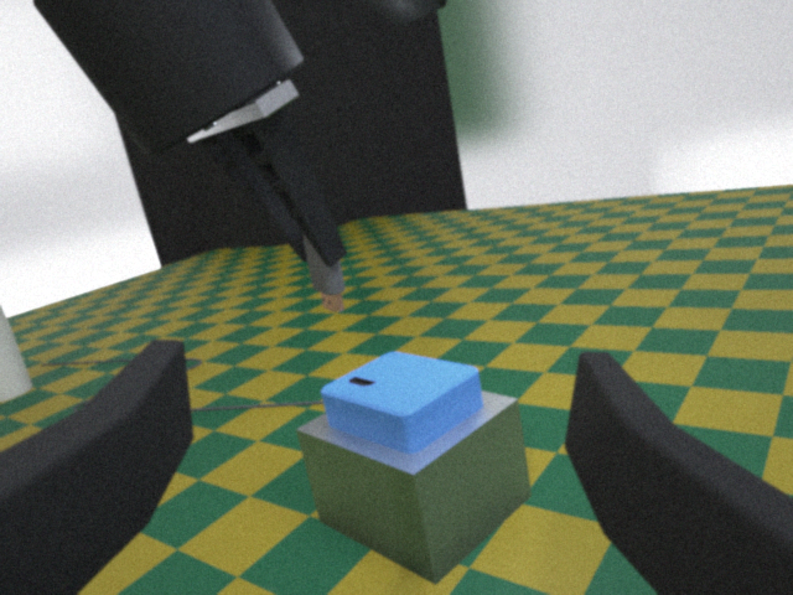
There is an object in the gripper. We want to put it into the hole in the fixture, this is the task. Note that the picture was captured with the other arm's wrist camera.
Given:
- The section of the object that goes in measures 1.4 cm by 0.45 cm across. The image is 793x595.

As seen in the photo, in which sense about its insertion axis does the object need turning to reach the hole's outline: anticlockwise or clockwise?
anticlockwise
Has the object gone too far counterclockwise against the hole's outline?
No
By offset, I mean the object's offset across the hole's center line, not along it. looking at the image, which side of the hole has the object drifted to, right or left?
left
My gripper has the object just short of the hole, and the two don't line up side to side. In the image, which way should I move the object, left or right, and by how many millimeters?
Right, 5.2 mm
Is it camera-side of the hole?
No.
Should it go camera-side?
Yes.
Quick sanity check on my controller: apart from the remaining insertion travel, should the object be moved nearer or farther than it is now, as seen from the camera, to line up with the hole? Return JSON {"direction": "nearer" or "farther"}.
{"direction": "nearer"}
